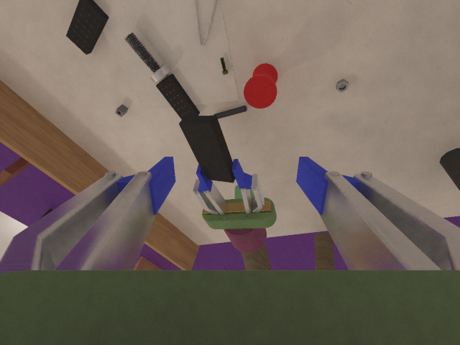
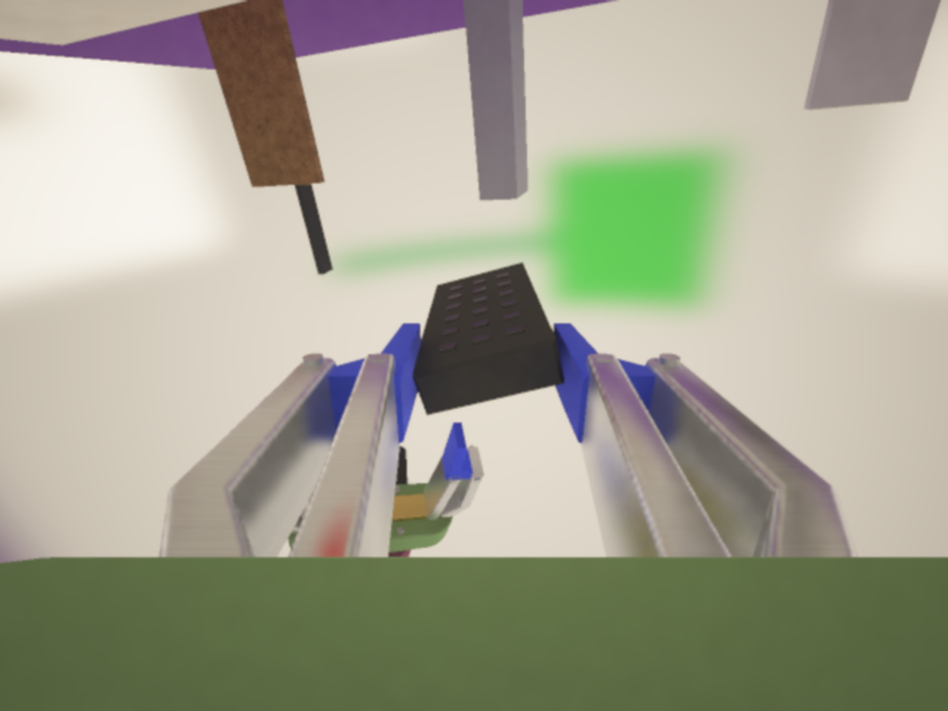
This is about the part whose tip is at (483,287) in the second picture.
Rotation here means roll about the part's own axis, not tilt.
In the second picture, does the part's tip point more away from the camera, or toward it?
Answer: away

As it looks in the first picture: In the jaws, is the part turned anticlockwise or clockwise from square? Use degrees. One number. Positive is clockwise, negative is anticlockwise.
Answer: 15

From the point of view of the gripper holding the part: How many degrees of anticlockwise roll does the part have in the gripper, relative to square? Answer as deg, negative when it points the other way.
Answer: 15

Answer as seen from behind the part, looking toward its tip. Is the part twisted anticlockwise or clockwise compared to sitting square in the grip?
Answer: anticlockwise

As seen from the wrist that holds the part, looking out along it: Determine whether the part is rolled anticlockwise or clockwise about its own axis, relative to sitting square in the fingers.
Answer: anticlockwise
